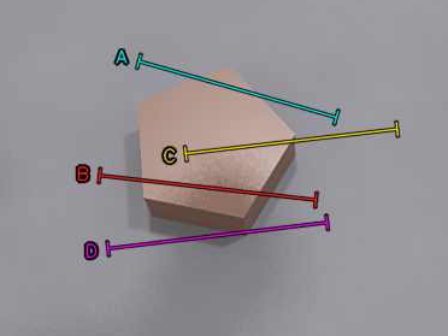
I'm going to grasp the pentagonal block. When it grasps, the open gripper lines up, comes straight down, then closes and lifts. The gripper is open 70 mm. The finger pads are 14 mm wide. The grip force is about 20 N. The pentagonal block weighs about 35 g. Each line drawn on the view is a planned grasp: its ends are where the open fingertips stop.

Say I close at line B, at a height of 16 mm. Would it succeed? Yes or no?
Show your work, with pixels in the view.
Open fingertips: (99, 175) and (315, 200)
Way in: clear.
The fingers overlap it by 6 mm from their tips.
Width at the pads: 41 mm
Once gripped, the pads press on it about 20° from head-on.
Weight: about 35 g
Center of mass: (212, 153), 13 mm horizontally from the middle of where it's gripped
The pads can hold that.
Answer: Yes
